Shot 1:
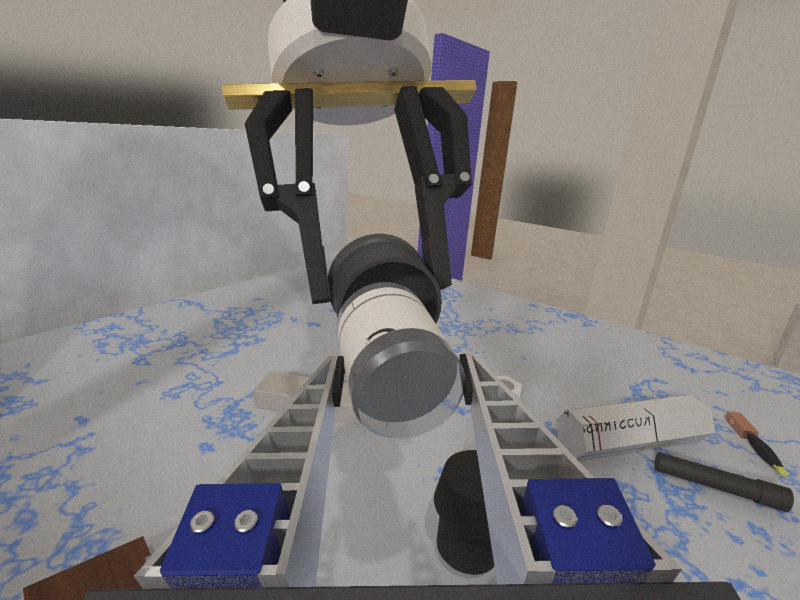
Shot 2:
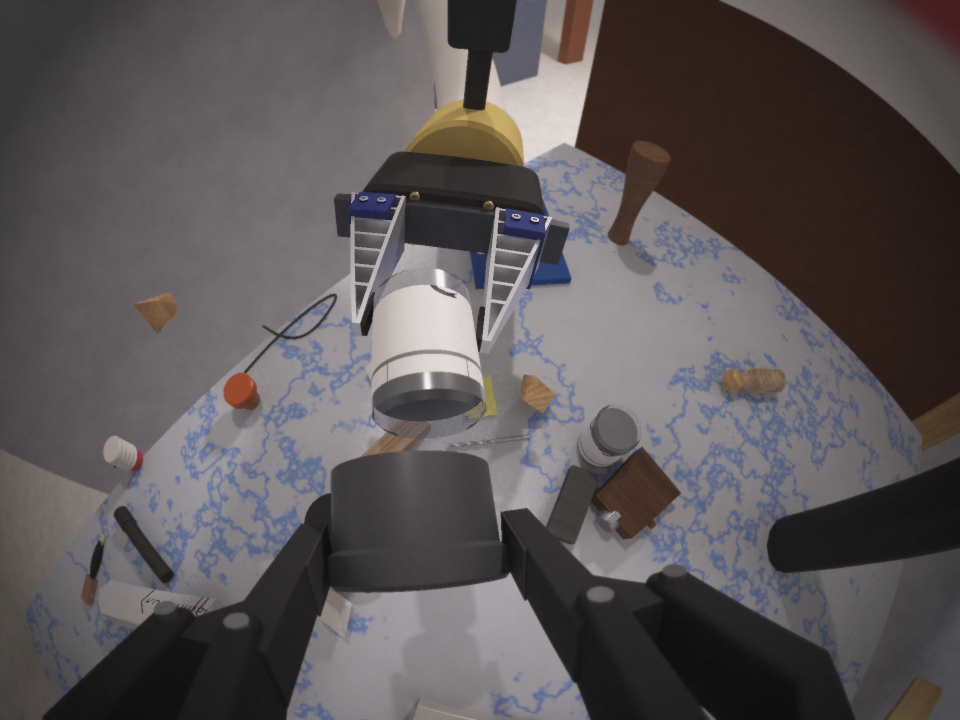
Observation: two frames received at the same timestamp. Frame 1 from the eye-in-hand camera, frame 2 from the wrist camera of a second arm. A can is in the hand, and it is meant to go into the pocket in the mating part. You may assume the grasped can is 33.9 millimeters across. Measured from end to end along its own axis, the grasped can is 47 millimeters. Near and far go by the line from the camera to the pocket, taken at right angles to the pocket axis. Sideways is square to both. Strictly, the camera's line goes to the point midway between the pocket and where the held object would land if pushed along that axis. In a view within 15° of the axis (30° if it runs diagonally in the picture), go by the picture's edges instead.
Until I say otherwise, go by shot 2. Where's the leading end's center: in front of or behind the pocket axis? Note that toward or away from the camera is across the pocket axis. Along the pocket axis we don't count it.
in front
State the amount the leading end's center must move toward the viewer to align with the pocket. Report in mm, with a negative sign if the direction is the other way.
-3
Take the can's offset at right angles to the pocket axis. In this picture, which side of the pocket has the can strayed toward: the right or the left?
It has strayed toward the right.
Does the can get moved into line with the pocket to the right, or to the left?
left
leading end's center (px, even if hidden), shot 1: [380, 321]
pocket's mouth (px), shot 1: [390, 308]
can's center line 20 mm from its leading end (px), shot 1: [391, 348]
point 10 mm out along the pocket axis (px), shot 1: [395, 319]
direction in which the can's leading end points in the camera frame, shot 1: [-0.22, -0.41, 0.88]
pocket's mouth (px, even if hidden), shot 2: [409, 474]
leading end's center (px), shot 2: [430, 421]
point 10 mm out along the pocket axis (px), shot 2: [407, 441]
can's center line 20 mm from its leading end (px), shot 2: [425, 362]
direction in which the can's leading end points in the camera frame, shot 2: [0.13, 0.85, -0.51]
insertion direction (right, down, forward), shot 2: [0.13, 0.85, -0.50]
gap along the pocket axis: 15 mm
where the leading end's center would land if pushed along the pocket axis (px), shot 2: [434, 470]
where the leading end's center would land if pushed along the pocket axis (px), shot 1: [373, 305]
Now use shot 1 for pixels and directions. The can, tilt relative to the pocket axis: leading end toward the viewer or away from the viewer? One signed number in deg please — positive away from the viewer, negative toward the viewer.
0
